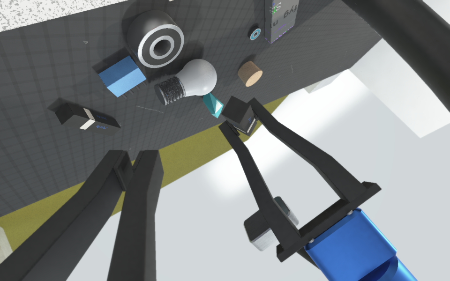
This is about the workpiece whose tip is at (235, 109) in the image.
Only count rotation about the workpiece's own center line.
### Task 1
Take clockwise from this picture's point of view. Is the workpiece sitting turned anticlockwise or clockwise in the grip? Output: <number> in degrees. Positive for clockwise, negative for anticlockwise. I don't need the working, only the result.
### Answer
-22

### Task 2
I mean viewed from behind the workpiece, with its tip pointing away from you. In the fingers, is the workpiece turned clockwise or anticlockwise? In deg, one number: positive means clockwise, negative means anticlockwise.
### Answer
22

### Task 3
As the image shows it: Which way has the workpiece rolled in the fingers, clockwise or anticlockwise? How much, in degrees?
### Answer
Anticlockwise, 22 degrees

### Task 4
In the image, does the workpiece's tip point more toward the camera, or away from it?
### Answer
Toward
